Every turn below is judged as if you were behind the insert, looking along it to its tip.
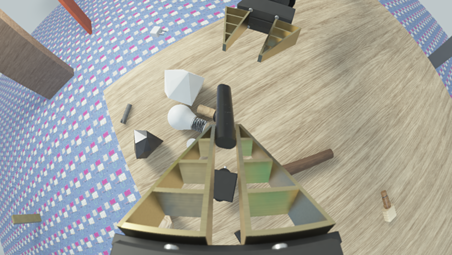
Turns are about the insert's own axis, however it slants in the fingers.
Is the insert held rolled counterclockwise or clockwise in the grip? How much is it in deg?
Clockwise, 20°
